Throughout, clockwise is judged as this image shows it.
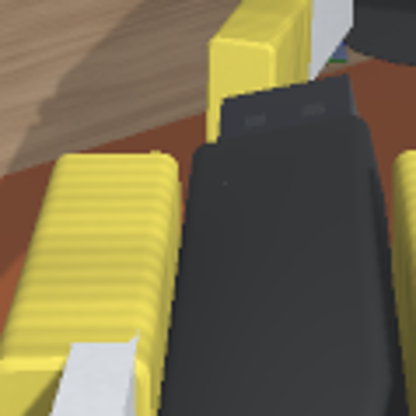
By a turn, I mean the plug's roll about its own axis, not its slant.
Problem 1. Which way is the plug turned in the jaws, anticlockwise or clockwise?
Anticlockwise
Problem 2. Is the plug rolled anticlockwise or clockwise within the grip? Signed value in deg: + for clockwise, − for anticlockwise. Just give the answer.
-11.8
